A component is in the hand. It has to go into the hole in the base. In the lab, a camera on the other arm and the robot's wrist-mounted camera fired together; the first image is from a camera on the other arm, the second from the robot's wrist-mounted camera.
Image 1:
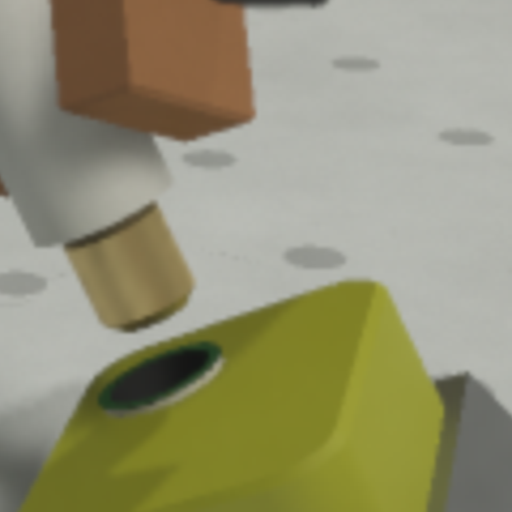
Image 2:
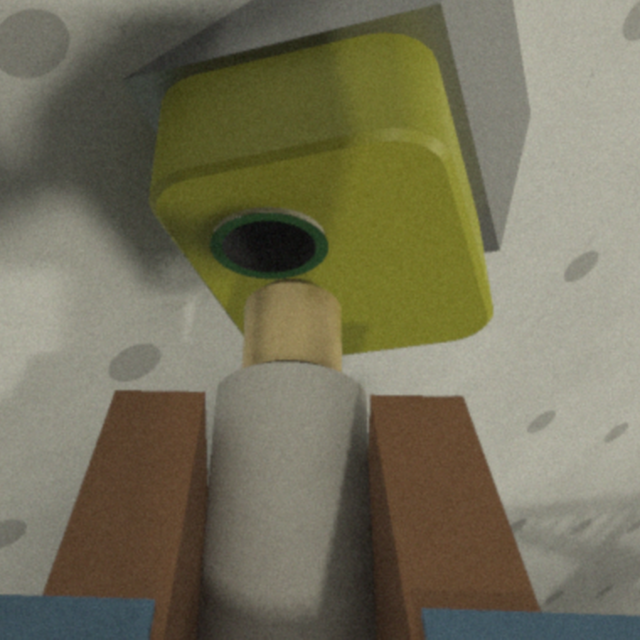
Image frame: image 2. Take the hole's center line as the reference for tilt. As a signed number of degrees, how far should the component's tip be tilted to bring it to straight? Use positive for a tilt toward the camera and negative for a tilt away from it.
+2°
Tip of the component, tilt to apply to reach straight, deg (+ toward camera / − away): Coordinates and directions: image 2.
2°
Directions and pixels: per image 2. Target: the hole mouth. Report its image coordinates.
[269, 247]
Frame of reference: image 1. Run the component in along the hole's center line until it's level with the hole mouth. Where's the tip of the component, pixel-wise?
[182, 370]
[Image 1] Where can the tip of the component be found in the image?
[154, 315]
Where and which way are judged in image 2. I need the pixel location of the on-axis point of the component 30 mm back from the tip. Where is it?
[287, 540]
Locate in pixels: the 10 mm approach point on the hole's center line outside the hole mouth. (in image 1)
[123, 304]
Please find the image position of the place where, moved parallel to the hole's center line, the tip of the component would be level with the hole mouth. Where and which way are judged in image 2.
[293, 246]
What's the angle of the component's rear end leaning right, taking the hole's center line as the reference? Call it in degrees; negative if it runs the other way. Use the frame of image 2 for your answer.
-1
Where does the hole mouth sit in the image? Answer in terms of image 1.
[159, 376]
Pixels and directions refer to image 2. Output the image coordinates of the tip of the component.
[293, 296]
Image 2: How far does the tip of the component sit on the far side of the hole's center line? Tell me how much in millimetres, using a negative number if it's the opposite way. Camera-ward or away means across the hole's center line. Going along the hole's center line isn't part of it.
-0.3
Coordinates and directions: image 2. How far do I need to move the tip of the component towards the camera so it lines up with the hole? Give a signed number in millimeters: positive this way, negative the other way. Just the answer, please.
-0.3
